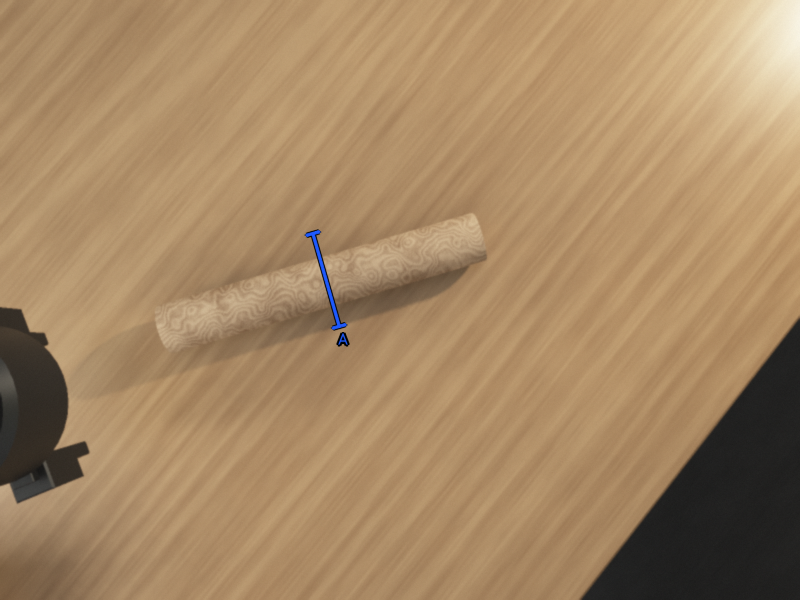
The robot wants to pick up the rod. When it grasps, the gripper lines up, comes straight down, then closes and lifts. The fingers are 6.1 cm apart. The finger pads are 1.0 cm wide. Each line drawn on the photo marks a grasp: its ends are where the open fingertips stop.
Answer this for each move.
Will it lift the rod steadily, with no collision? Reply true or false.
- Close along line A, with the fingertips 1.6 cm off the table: true
